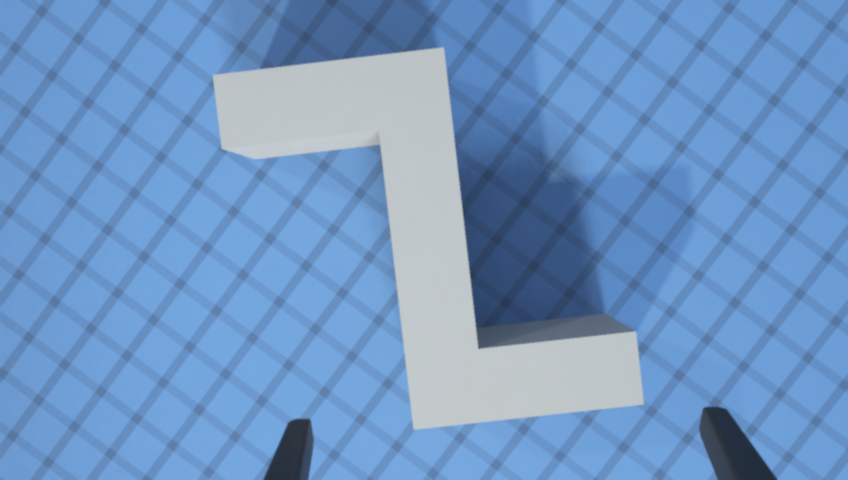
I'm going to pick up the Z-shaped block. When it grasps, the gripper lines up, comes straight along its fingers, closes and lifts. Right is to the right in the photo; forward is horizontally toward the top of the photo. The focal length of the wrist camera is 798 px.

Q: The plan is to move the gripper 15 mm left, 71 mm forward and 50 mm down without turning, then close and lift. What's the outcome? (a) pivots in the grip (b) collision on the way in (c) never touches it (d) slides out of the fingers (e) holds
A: c

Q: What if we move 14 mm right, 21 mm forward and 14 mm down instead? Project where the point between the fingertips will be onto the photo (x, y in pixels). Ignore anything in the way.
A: (578, 292)

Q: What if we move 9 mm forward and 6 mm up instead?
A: (506, 379)
